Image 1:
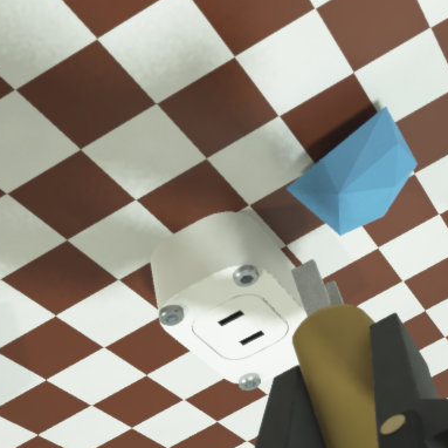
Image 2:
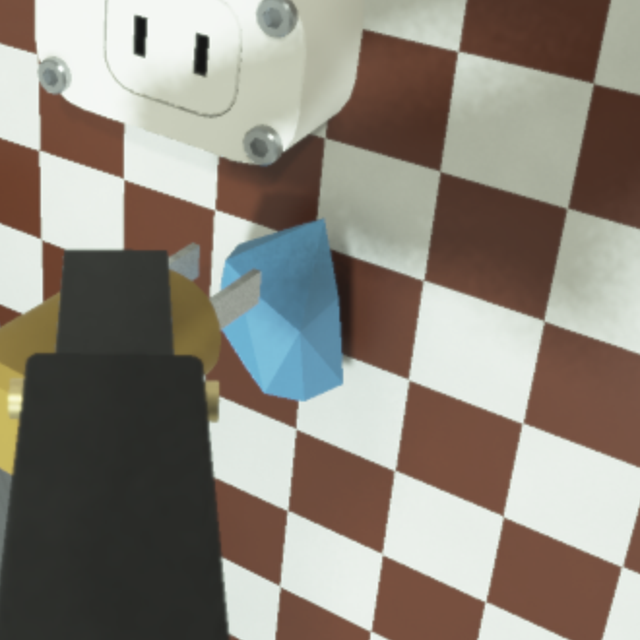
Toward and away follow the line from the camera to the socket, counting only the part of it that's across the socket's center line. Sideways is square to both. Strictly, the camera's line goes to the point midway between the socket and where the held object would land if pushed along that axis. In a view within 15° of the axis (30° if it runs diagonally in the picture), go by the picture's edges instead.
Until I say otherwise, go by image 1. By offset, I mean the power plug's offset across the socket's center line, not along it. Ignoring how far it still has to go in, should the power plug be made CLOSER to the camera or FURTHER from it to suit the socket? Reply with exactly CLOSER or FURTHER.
FURTHER
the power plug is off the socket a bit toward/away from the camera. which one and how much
toward, 31 mm
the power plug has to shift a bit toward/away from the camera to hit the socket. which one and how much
away, 31 mm
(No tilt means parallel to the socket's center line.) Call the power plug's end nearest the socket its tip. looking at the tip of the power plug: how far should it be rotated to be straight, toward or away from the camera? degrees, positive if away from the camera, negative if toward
+5°
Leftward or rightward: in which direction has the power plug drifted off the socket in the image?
Rightward
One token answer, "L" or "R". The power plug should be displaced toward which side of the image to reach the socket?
L
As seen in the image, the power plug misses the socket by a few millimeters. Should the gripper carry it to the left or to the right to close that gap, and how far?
To the left, 23 mm
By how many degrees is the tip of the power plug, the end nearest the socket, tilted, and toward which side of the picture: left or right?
2° to the left
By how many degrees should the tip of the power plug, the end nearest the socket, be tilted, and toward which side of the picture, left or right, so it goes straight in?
2° to the right
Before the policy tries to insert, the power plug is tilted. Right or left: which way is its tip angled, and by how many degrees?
Left, 2 degrees
